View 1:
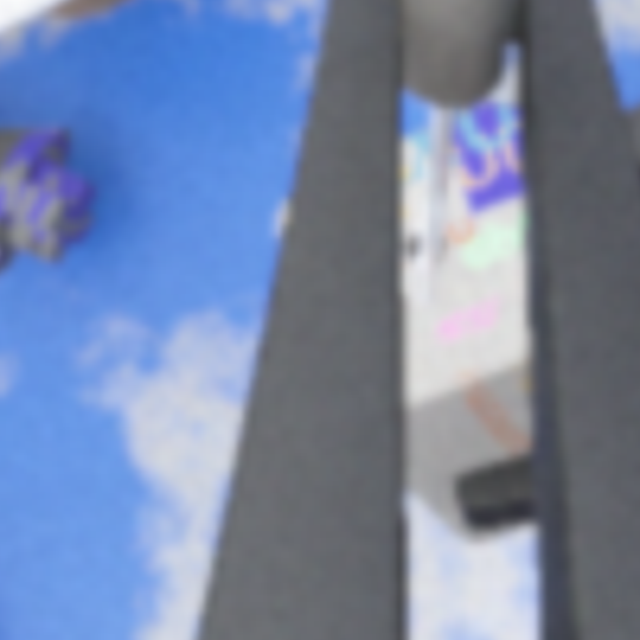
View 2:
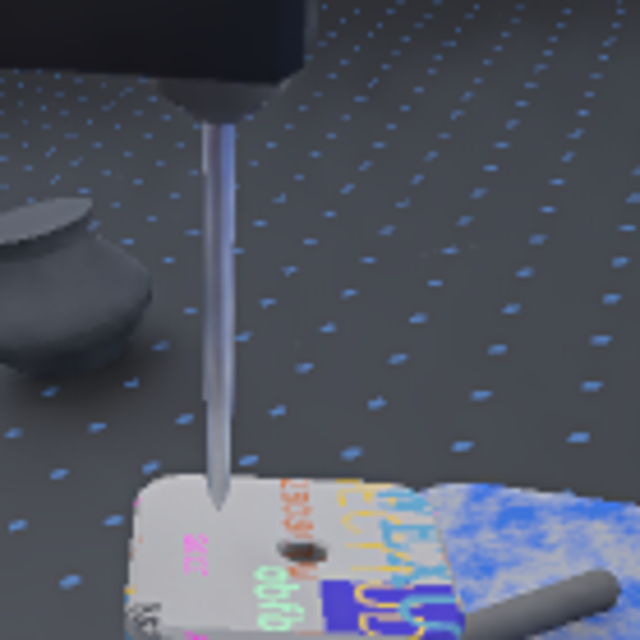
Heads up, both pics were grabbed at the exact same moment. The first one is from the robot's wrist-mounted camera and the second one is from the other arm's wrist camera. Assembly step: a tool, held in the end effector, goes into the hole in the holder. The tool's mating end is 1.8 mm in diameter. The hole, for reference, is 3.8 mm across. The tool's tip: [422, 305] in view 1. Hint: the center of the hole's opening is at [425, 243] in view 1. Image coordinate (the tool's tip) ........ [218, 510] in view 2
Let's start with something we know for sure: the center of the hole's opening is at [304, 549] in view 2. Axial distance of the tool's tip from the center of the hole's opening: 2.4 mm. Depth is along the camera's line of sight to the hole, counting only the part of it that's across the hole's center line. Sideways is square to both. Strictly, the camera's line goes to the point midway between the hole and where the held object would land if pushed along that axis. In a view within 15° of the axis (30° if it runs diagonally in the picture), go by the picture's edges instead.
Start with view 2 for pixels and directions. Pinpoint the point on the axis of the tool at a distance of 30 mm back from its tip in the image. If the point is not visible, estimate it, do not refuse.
[219, 163]

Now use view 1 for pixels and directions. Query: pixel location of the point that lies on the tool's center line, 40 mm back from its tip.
[454, 25]

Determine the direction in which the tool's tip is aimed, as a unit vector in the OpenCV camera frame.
[-0.06, 0.59, 0.80]

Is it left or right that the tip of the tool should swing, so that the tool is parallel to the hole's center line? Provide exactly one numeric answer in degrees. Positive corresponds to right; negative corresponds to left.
20

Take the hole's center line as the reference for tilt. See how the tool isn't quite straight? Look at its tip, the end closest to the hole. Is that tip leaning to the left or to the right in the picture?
Left

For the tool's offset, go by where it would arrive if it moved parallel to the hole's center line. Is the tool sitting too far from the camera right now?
No

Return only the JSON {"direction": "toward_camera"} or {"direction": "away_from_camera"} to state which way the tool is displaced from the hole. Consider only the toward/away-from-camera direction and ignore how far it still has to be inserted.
{"direction": "toward_camera"}

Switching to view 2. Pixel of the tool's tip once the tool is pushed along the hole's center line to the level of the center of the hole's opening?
[217, 537]

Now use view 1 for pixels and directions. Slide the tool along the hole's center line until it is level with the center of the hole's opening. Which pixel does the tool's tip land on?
[431, 316]

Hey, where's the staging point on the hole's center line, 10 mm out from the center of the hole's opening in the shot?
[389, 193]
